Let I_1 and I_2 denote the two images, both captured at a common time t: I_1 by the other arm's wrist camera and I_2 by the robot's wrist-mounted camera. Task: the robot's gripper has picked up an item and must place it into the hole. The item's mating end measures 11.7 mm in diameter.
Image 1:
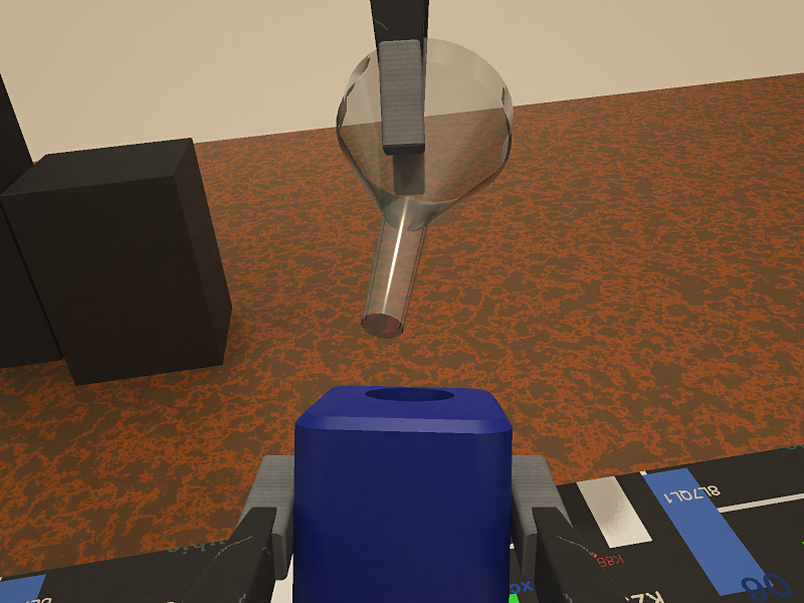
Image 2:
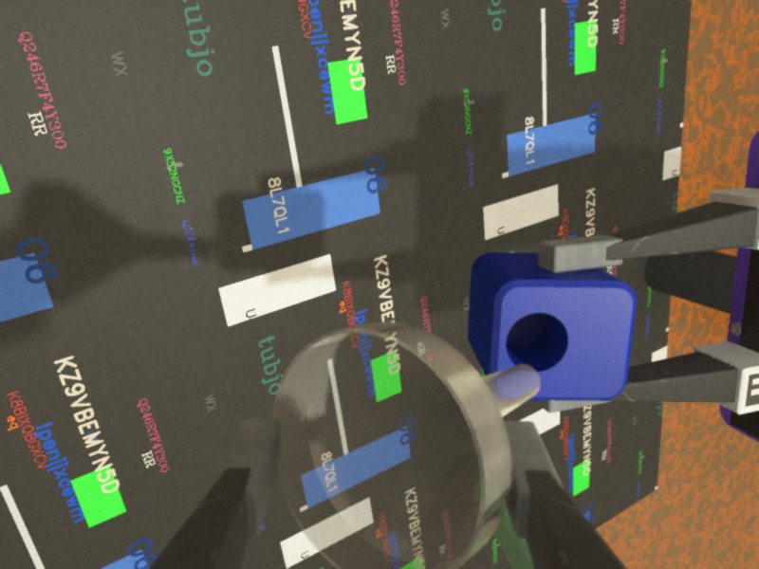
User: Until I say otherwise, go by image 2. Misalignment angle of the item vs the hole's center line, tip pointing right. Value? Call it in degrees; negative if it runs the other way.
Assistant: +37

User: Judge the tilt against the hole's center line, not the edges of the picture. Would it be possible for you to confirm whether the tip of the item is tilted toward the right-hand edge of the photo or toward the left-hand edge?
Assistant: It is tilted toward the right-hand edge.

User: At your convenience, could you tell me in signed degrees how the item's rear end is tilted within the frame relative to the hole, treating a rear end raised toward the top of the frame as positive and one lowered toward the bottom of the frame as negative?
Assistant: +7°

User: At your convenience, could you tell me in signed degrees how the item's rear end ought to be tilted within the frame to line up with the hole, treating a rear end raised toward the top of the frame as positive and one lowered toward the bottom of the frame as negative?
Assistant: -7°

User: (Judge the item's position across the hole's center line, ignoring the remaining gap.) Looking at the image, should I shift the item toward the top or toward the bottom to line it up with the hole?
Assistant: Shift it toward the top of the image.

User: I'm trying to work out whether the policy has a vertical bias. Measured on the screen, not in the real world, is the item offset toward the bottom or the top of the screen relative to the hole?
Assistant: Bottom

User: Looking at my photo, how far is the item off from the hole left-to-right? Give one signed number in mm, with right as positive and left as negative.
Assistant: -7 mm

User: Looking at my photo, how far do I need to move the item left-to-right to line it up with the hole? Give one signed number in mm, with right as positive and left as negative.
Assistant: +7 mm
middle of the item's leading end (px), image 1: [382, 326]
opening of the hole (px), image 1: [409, 394]
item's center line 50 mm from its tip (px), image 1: [415, 169]
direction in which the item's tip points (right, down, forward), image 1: [-0.16, 0.80, -0.58]
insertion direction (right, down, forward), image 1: [-0.02, 1.00, 0.02]
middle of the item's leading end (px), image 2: [524, 381]
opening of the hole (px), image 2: [537, 342]
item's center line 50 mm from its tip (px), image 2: [428, 428]
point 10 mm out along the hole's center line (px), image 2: [546, 354]
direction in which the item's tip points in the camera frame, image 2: [0.59, -0.08, 0.81]
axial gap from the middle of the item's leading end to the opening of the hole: 1.4 cm
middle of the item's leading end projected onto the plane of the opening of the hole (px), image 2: [512, 363]
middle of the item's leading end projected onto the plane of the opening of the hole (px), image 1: [381, 388]
